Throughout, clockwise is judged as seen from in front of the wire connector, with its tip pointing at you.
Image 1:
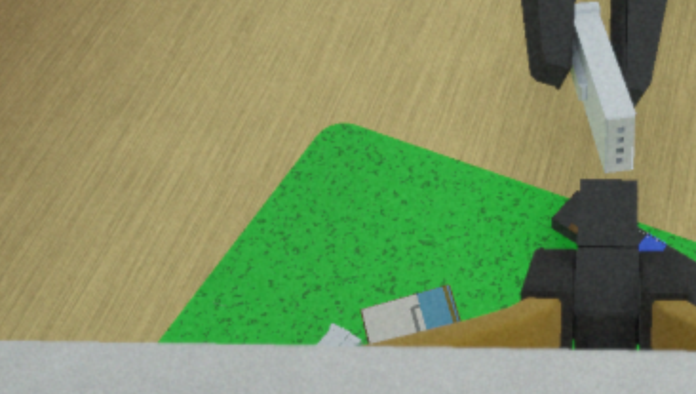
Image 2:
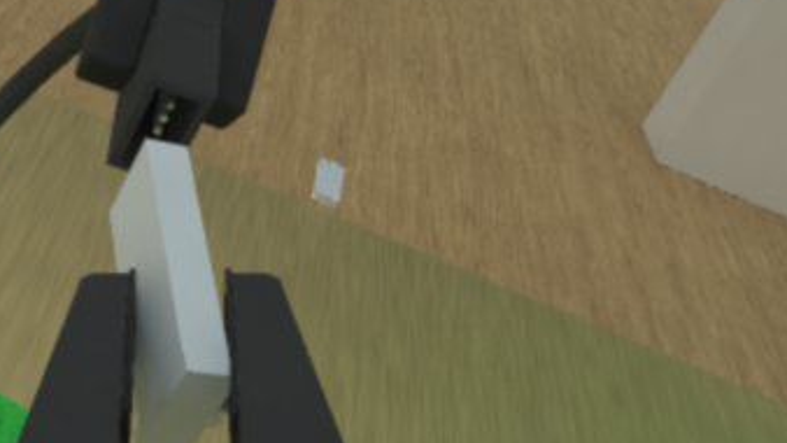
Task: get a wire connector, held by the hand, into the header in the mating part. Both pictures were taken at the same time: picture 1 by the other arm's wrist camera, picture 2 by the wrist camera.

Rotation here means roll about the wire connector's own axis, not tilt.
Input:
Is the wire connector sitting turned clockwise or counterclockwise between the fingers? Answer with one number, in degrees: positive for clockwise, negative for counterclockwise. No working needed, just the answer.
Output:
-22
